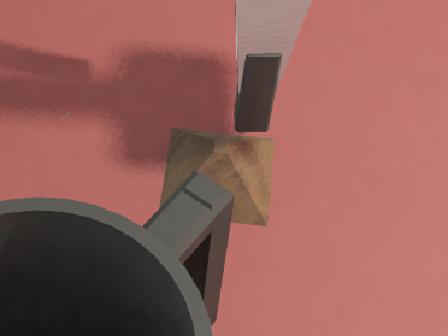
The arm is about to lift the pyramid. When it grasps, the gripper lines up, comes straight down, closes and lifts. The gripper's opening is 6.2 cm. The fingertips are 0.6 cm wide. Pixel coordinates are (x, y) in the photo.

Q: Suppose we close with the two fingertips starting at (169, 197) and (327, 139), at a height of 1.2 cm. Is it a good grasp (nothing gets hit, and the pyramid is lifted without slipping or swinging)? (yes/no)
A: no
